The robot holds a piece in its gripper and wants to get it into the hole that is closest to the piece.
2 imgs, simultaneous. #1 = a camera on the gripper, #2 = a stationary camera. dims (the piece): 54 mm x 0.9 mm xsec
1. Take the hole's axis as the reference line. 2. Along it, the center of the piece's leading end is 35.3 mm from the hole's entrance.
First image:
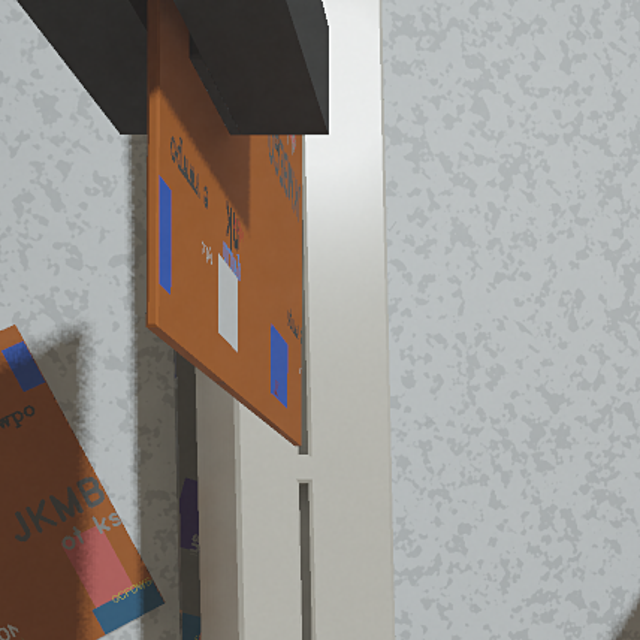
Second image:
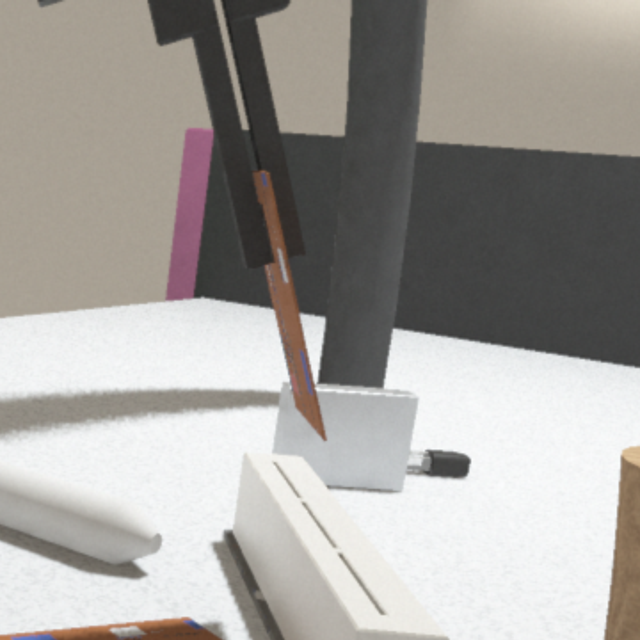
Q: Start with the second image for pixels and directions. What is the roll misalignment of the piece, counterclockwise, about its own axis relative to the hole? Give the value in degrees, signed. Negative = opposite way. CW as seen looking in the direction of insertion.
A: -1
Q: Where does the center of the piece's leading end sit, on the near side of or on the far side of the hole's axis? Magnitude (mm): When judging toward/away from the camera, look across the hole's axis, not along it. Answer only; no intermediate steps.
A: Near side, 4 mm
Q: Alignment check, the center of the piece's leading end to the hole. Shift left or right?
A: Right
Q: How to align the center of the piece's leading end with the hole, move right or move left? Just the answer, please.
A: Right
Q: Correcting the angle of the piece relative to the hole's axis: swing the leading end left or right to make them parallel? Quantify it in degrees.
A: Left, 20 degrees
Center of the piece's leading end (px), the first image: (298, 239)
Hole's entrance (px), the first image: (300, 278)
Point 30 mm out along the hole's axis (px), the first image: (351, 236)
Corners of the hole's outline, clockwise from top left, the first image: (291, 107), (301, 108), (308, 449), (298, 449)
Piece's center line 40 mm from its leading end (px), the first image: (252, 146)
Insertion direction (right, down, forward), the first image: [-0.35, 0.00, 0.94]
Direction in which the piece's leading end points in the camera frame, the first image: [-0.01, 0.01, 1.00]
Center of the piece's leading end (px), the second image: (310, 423)
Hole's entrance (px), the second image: (318, 523)
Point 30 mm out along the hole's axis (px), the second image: (332, 439)
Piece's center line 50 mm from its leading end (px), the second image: (278, 279)
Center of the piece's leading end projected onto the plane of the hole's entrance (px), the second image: (295, 522)
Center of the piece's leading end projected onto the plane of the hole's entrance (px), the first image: (245, 289)
